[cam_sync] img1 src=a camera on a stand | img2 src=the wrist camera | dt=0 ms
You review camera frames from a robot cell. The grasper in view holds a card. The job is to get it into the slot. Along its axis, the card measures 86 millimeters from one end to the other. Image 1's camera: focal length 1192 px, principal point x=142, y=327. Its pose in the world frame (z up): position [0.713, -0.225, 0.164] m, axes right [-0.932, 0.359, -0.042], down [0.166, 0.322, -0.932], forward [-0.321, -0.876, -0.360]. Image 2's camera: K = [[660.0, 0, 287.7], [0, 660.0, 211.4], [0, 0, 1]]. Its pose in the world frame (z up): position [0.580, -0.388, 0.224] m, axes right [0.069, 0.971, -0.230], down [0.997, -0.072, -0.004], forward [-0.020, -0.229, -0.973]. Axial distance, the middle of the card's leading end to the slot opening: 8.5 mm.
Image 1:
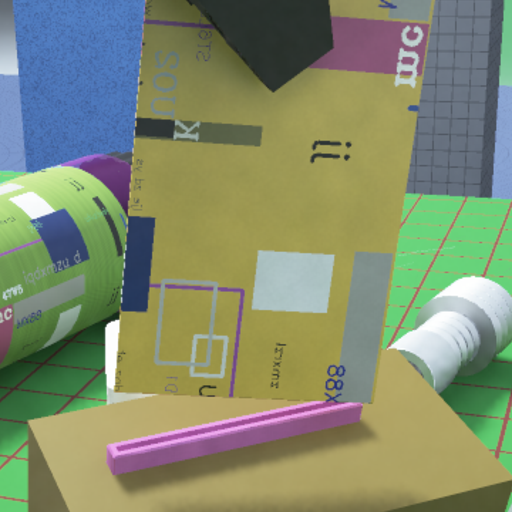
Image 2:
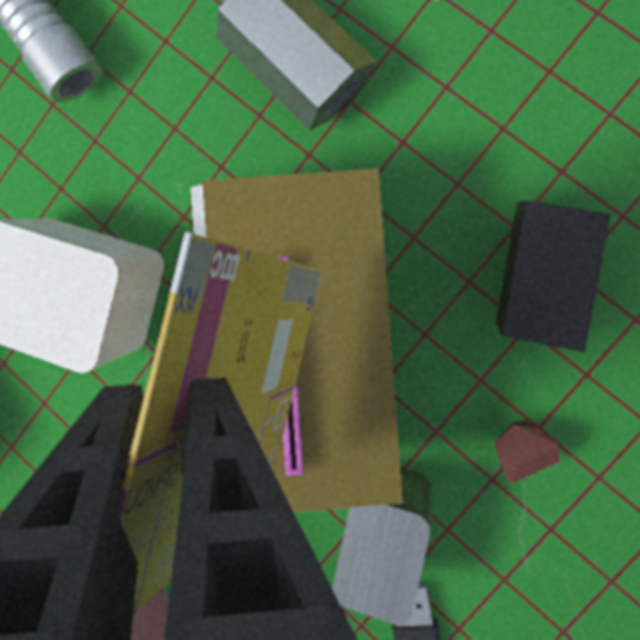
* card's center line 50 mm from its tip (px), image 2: x=230, y=401
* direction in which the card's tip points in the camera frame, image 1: [-0.08, 0.95, 0.30]

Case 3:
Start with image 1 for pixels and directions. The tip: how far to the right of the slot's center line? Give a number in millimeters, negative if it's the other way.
0.5
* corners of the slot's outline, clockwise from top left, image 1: x=118, y=445, x=348, y=397, x=352, y=401, x=121, y=451

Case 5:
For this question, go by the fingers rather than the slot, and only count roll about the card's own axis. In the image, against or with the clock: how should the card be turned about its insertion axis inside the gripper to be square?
against the clock

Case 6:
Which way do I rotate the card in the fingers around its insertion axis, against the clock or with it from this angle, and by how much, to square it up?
Against the clock, 18°
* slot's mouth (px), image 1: x=239, y=423
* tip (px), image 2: x=296, y=374

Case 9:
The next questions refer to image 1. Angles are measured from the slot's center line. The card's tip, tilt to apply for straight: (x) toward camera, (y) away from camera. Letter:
y

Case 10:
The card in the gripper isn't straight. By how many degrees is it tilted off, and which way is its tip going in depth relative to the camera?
17°, tip toward the camera
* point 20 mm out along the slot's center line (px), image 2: x=289, y=383
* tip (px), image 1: x=244, y=397
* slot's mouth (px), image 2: x=287, y=365
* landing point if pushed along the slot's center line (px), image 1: x=240, y=429
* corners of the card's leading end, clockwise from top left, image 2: x=317, y=274, x=320, y=275, x=274, y=477, x=270, y=476
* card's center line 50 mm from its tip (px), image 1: x=273, y=155
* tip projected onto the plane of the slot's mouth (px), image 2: x=294, y=367

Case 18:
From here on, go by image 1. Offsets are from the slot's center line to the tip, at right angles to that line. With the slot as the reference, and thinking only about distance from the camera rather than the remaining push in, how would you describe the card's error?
Closer to the camera than the target

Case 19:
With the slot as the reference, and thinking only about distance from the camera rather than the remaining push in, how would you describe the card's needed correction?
Further from the camera

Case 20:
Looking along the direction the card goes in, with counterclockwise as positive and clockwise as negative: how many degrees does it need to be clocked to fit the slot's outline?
17°

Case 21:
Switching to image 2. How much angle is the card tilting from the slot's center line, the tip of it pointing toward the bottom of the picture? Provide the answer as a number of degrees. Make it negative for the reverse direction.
7

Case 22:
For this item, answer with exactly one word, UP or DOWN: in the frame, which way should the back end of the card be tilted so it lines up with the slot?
DOWN

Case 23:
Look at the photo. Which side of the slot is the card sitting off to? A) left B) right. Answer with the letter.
B

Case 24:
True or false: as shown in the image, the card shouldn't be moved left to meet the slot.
False
